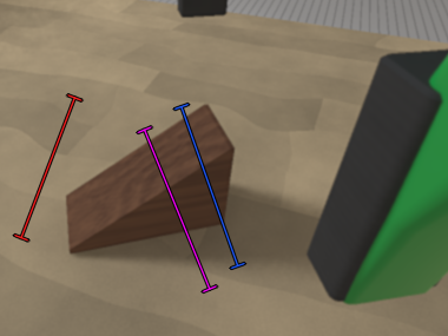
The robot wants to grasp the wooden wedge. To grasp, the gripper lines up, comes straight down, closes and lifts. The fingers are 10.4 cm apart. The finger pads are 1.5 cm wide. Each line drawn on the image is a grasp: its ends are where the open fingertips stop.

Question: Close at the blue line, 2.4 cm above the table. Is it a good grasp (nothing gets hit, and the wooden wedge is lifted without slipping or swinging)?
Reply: Yes.
